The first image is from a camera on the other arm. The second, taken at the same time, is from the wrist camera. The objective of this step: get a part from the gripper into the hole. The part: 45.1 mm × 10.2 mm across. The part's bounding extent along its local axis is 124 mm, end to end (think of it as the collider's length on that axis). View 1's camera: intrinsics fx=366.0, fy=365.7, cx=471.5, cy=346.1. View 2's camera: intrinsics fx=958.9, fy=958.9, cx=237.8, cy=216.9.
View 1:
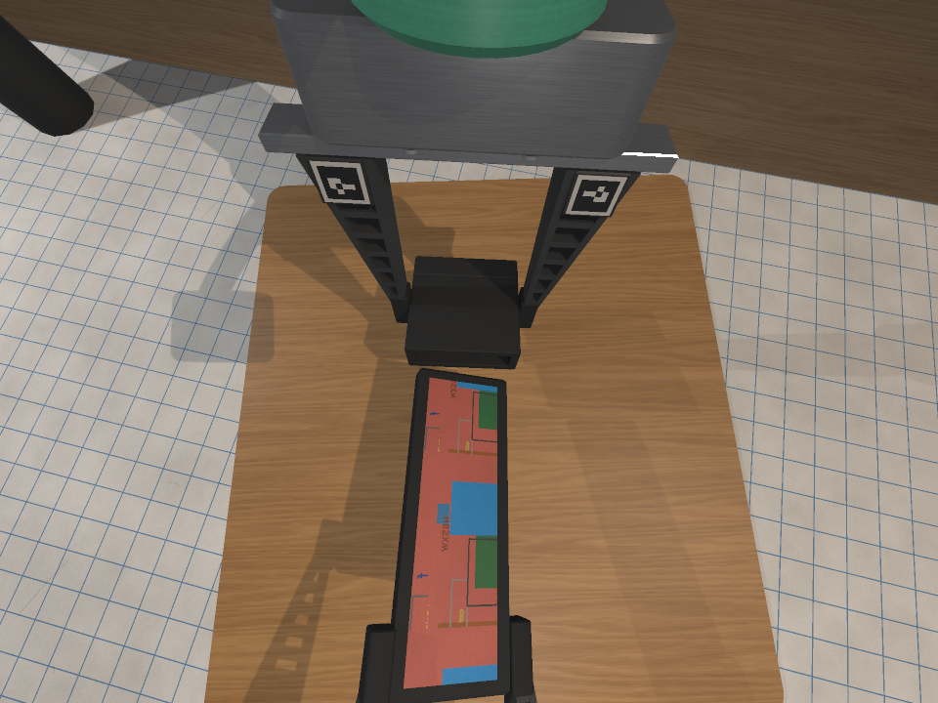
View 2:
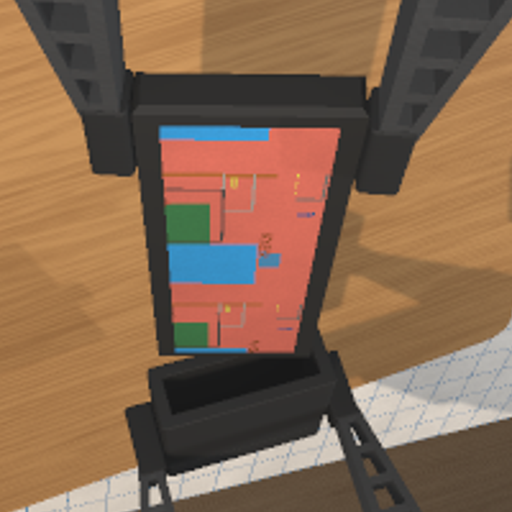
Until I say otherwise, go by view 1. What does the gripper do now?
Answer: Turn the part 16° anticlockwise, as seen from its tail end. Shift the part 9 mm toward the viewer. Then push it straight in.
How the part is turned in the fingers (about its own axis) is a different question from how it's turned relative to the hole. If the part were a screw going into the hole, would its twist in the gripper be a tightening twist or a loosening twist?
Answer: It would be a loosening twist of 4 degrees.
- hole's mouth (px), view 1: [462, 359]
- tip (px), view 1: [461, 376]
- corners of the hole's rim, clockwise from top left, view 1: [413, 352], [511, 356], [508, 366], [416, 362]
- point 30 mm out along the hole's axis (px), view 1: [460, 419]
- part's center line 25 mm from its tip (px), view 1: [459, 425]
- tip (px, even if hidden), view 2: [234, 342]
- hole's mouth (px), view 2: [241, 375]
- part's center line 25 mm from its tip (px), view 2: [236, 307]
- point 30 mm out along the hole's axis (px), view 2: [245, 338]
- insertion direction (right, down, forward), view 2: [-0.03, 0.48, 0.87]
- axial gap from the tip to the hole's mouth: 5 mm
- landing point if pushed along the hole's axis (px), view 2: [233, 348]
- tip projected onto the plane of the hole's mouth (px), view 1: [462, 366]
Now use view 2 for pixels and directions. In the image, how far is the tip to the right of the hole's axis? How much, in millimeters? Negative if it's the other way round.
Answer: -3
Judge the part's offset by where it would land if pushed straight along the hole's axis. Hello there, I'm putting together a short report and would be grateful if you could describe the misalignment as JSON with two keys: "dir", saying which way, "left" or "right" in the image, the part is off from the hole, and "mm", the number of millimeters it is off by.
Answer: {"dir": "left", "mm": 3}
